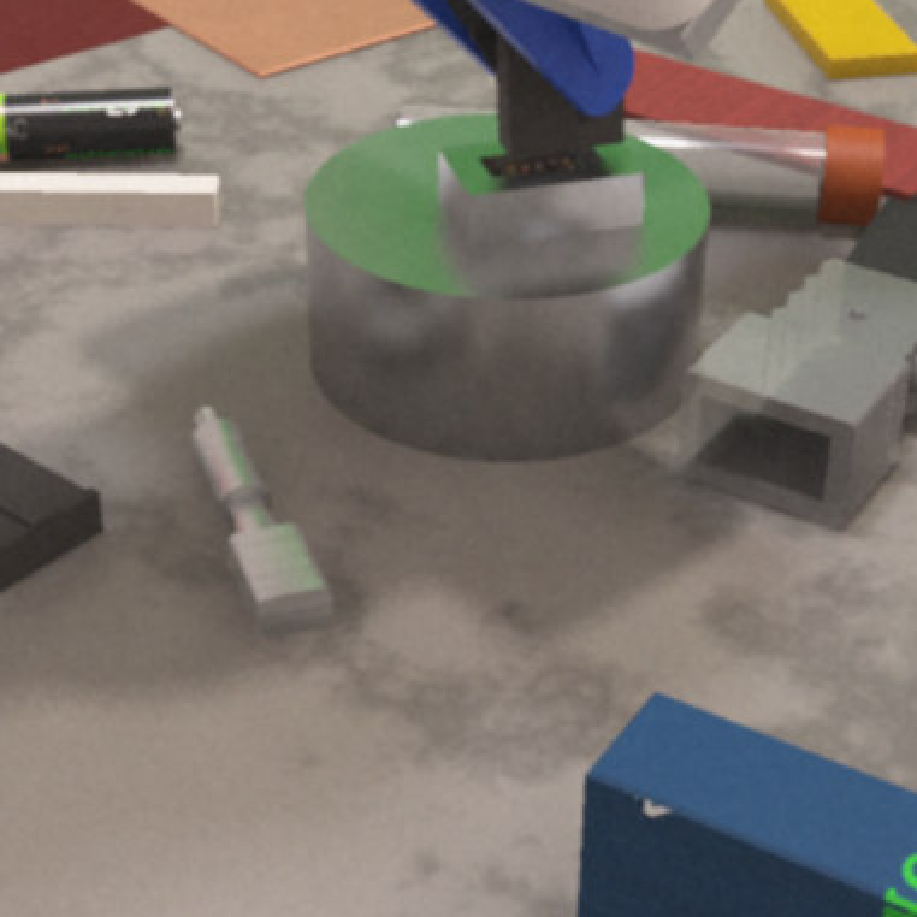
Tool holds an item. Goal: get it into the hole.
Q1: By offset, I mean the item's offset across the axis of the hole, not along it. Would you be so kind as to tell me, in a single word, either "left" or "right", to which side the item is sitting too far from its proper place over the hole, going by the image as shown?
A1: right
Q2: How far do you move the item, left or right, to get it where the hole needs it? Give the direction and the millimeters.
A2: 3.2 mm left
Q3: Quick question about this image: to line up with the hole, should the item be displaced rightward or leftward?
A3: It should be displaced leftward.
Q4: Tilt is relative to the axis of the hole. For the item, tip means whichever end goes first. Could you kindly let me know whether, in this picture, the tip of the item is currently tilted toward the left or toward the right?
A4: The tip is tilted toward the right.
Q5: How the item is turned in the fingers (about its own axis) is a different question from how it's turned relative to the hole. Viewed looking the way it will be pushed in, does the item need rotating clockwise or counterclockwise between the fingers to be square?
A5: counterclockwise
